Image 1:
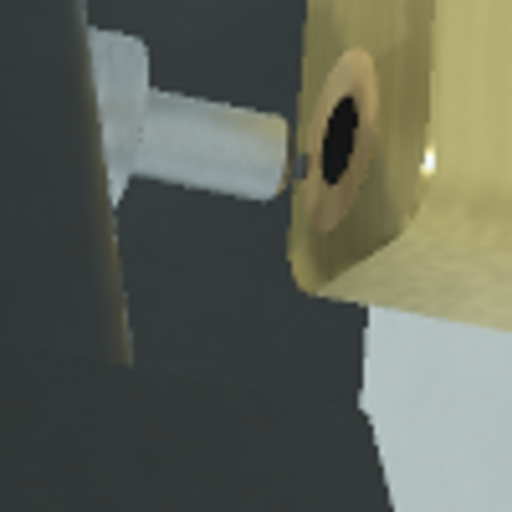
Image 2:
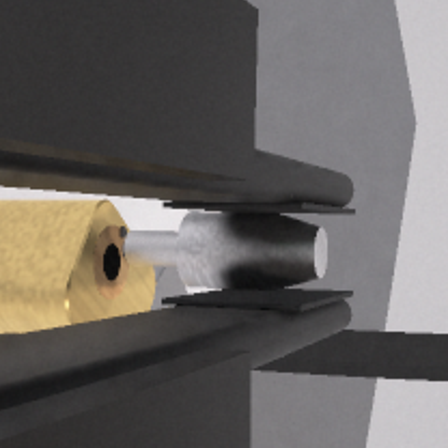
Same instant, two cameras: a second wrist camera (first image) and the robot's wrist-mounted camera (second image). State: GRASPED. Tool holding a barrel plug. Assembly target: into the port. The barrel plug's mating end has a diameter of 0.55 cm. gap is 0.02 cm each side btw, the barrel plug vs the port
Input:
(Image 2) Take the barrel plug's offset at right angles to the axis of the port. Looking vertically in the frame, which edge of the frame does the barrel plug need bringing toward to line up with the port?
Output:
The bottom edge

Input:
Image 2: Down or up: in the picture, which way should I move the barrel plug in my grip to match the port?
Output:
down
